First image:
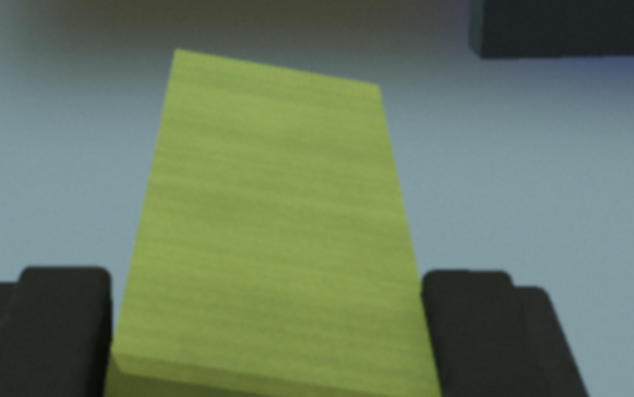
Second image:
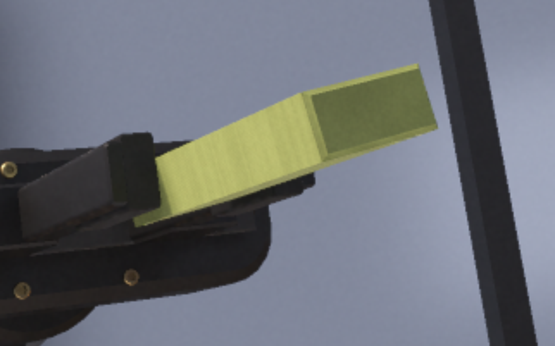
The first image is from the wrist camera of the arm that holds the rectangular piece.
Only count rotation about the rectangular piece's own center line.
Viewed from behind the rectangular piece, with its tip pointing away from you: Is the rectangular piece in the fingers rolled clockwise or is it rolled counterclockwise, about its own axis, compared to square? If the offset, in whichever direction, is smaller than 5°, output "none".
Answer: Clockwise
